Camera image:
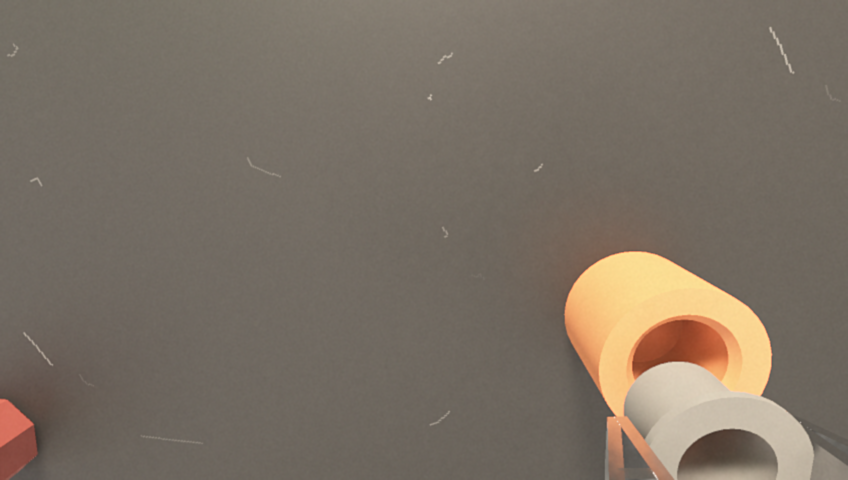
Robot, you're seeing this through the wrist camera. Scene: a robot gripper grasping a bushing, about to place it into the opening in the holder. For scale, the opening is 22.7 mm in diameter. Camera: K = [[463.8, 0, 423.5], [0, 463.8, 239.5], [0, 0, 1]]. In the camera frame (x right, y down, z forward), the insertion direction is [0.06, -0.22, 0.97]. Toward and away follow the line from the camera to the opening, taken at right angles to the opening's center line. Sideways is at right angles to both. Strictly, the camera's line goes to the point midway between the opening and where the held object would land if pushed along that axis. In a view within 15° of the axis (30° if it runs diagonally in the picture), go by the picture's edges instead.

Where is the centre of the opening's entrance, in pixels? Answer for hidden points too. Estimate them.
[683, 367]

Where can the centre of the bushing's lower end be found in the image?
[673, 407]

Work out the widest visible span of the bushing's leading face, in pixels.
103

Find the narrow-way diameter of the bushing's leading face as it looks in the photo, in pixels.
87

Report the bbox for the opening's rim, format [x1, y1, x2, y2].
[635, 322, 733, 409]

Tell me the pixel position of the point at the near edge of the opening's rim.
[654, 334]

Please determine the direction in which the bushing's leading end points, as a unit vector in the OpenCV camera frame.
[0.06, -0.22, 0.97]

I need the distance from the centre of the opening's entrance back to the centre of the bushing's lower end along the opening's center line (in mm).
7.5

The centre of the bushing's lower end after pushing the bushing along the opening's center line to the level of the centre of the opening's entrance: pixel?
[659, 389]

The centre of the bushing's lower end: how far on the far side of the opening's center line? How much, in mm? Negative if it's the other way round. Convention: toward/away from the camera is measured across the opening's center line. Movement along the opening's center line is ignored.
+0.9

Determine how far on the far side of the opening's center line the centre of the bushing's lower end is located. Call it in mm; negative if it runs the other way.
+0.9

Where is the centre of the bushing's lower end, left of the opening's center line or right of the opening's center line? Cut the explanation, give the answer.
Left

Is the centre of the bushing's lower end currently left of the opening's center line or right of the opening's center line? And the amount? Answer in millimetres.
7.8 mm left
